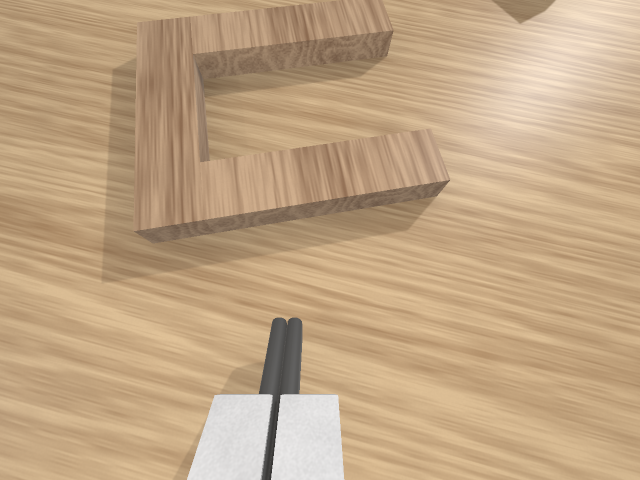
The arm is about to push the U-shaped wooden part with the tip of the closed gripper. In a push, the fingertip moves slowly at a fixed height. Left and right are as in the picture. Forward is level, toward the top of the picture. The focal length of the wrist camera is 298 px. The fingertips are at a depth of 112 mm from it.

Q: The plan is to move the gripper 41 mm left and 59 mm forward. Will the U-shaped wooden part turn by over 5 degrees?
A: Yes
